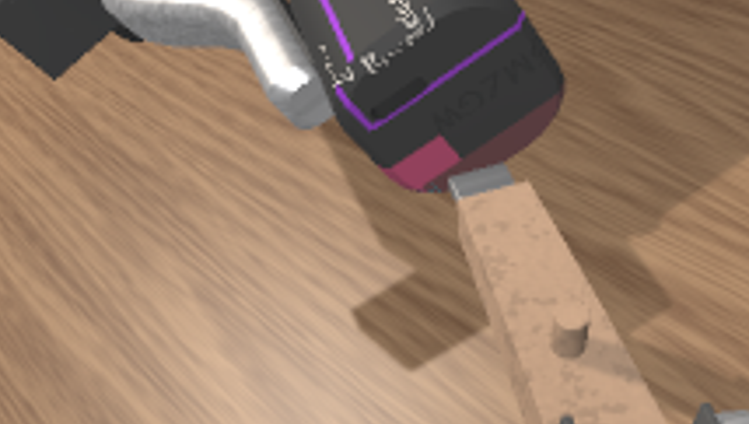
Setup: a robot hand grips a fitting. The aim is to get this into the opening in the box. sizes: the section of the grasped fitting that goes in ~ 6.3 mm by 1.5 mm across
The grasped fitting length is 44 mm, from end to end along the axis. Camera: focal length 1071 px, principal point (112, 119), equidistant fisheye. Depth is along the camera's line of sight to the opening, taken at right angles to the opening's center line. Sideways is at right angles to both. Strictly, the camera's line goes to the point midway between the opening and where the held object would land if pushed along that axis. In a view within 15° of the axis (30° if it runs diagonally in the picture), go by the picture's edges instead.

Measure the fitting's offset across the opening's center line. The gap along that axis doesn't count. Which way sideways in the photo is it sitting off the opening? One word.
right

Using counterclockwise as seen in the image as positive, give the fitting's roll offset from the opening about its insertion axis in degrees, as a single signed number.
-27

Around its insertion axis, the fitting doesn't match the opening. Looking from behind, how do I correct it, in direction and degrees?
Counter-clockwise by 27°
